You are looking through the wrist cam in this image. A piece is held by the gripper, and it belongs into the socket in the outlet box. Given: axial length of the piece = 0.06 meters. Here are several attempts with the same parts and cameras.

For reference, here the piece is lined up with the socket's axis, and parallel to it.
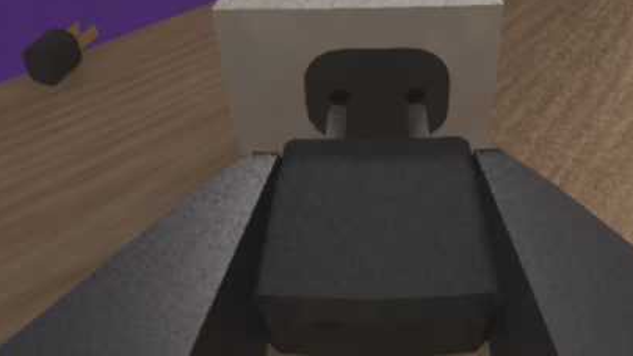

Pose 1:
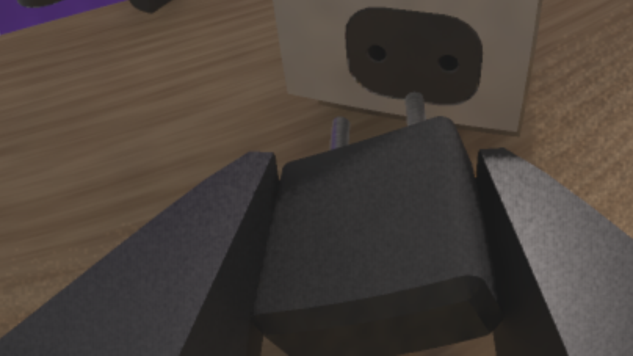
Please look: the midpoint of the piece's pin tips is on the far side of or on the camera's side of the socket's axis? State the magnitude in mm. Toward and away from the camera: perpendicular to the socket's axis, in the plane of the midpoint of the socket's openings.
Far side, 6.3 mm
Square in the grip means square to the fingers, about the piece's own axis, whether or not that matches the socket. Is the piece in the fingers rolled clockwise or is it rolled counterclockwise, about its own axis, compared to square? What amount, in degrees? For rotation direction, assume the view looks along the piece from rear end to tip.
Counterclockwise, 22 deg
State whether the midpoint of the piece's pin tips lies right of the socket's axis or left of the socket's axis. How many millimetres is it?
Left, 2.8 mm
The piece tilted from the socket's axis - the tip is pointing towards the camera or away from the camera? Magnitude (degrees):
Away, 10 deg

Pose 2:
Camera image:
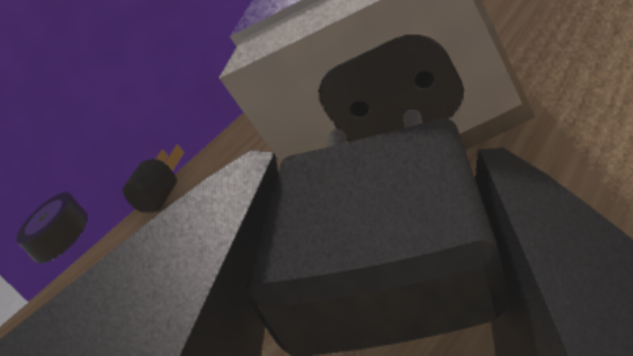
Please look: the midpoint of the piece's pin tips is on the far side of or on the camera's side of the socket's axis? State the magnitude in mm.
Far side, 2.1 mm
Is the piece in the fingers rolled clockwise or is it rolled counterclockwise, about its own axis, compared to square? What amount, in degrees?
Counterclockwise, 15 deg
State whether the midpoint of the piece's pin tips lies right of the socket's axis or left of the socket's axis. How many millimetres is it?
Left, 4.6 mm
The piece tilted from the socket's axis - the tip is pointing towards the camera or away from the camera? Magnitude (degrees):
Away, 6 deg

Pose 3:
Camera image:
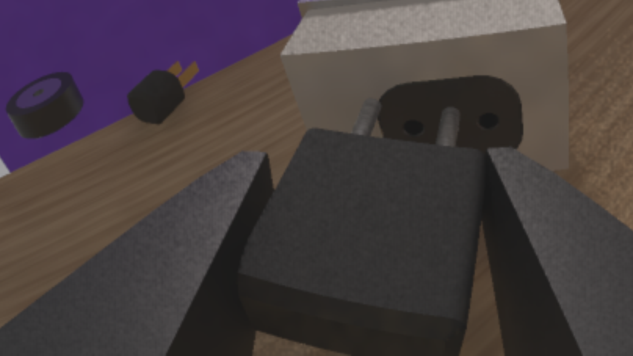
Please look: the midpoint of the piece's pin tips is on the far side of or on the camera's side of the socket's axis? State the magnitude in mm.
Camera's side, 6.7 mm
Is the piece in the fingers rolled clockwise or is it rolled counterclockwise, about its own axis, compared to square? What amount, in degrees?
0 deg
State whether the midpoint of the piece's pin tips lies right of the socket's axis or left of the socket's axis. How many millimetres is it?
Left, 9.9 mm
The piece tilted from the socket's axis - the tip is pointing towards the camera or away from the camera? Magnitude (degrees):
Towards, 1 deg

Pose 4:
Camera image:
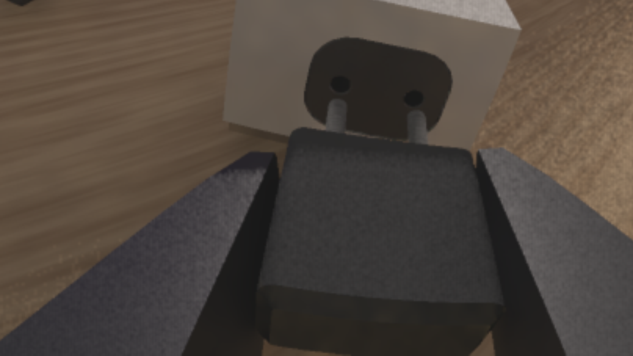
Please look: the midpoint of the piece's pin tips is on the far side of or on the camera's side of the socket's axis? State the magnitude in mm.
Far side, 0.3 mm
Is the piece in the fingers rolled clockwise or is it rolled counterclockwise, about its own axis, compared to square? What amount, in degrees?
Clockwise, 12 deg
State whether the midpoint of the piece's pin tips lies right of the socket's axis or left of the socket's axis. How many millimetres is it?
Left, 0.1 mm
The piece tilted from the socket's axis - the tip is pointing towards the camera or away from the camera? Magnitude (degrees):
0 deg

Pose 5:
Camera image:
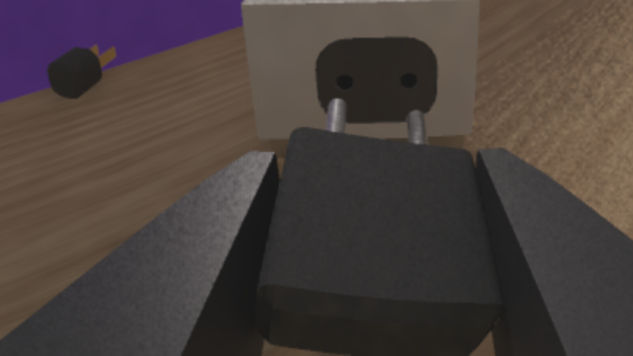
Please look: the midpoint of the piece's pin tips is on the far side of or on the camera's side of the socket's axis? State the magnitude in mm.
Camera's side, 6.9 mm
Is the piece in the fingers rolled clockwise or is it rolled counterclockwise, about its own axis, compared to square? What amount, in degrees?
Clockwise, 12 deg
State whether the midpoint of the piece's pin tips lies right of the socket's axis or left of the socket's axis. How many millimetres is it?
Left, 0.1 mm
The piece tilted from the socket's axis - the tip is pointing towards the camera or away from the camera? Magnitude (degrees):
Towards, 7 deg

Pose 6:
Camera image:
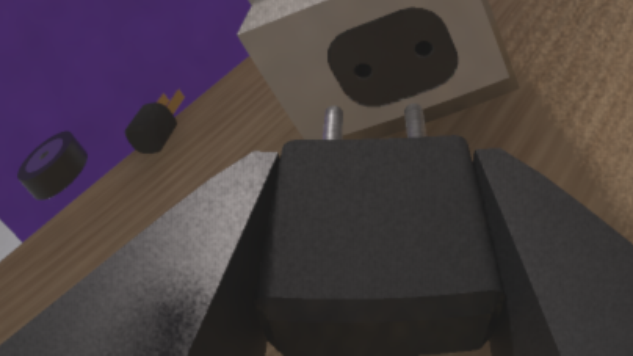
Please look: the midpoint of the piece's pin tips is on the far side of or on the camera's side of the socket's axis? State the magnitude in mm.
Camera's side, 2.9 mm
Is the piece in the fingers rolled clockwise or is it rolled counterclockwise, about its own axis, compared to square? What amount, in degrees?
0 deg
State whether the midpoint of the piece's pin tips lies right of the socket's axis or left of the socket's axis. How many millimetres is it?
Left, 5.2 mm
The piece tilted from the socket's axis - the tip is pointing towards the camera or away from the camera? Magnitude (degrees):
Away, 1 deg

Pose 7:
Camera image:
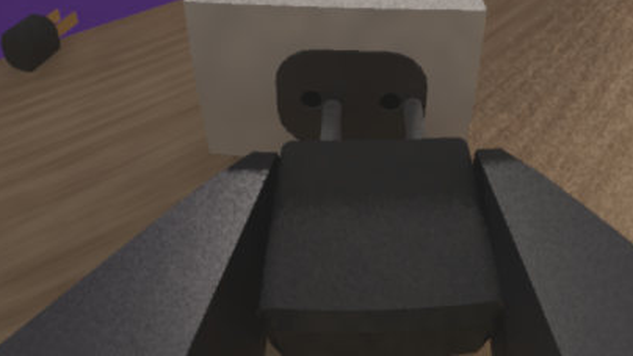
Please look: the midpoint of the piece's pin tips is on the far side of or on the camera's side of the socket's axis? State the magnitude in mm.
0.0 mm
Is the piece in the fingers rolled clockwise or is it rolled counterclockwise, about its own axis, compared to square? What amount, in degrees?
Clockwise, 1 deg
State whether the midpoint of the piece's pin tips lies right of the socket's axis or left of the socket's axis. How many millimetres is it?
Right, 5.1 mm
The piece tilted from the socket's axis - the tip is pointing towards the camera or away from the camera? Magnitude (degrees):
Towards, 4 deg
